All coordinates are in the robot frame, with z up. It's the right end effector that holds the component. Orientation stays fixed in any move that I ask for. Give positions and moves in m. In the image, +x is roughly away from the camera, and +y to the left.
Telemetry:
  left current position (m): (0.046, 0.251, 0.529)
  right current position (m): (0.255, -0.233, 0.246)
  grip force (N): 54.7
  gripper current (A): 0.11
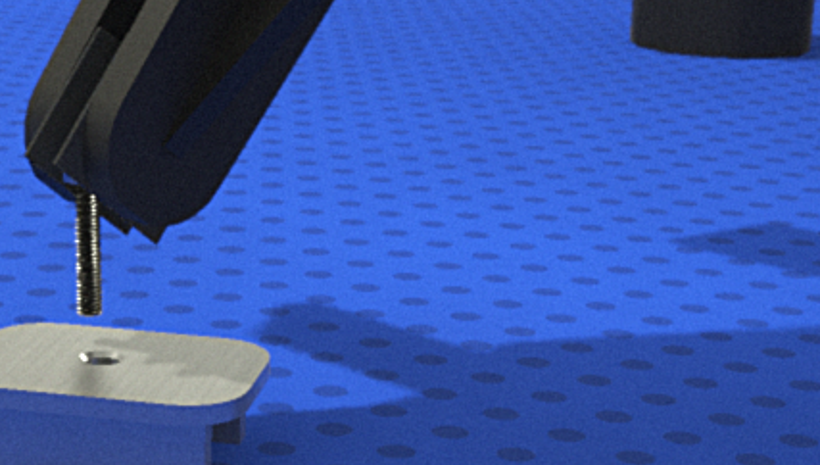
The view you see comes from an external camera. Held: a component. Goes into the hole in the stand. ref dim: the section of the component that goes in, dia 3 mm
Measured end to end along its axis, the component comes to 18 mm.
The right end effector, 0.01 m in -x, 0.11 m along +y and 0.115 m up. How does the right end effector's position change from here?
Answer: (-0.010, 0.110, 0.115)
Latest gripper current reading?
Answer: 0.11 A
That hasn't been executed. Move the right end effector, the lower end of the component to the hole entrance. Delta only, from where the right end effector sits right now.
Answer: (-0.007, -0.002, -0.003)
